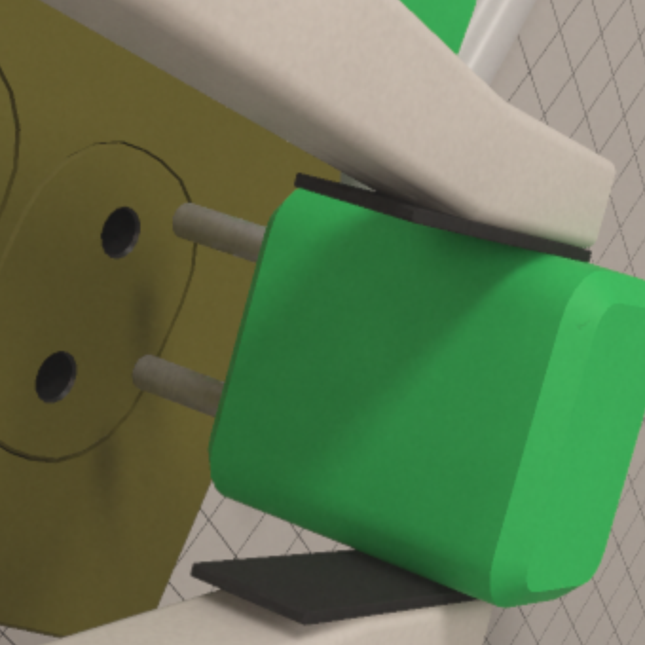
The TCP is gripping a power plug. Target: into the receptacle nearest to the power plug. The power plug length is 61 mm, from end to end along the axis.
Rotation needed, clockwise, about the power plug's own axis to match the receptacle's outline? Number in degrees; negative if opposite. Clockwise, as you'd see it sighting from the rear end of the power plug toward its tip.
13.8
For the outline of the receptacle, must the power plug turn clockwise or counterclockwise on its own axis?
clockwise
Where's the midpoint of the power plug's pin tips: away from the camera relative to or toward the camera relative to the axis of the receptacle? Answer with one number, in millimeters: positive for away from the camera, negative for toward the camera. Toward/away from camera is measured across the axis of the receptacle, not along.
4
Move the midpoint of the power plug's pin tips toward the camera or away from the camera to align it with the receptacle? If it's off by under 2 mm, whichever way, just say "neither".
toward
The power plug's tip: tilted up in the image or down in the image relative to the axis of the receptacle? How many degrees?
0.0 degrees
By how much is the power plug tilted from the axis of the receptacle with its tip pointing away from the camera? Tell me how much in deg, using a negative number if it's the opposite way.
-0.8
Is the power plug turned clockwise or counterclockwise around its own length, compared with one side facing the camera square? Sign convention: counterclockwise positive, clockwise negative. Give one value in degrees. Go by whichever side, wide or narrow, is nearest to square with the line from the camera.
8.0
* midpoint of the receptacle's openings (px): [88, 304]
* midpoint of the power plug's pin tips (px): [161, 295]
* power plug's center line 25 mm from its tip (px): [327, 353]
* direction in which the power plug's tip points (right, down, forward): [-0.87, -0.29, 0.39]
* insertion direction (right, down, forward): [-0.87, -0.29, 0.40]
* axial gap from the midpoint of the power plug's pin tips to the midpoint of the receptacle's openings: 7 mm
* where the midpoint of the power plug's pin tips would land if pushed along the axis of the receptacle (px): [119, 280]
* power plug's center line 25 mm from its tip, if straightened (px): [326, 352]
